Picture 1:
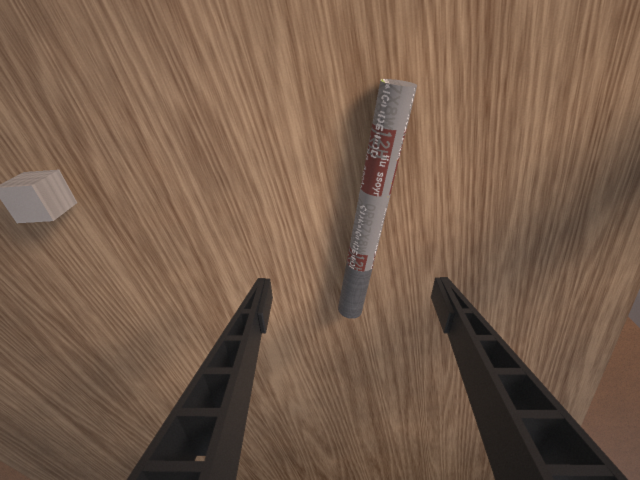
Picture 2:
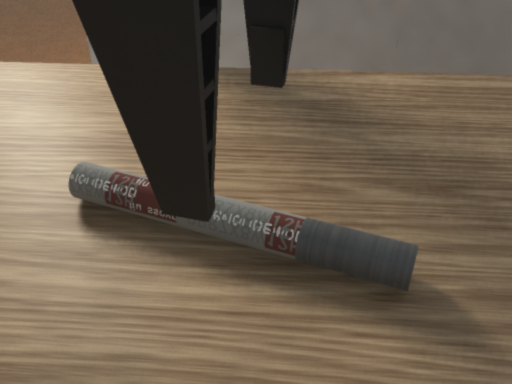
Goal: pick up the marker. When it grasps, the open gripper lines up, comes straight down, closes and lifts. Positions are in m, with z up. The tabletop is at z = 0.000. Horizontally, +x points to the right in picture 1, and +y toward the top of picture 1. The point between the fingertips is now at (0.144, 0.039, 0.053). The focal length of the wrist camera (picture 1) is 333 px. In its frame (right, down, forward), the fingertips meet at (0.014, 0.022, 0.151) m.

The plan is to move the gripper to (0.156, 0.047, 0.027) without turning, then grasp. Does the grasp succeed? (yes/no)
no
